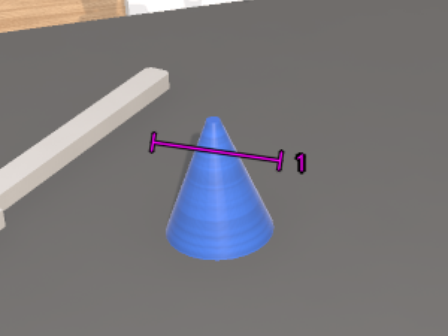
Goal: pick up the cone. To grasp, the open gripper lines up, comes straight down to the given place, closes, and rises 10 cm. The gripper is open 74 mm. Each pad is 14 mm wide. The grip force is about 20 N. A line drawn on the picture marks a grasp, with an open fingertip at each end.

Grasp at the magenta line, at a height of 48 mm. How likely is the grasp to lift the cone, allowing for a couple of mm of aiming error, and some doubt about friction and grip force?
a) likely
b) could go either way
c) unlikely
a
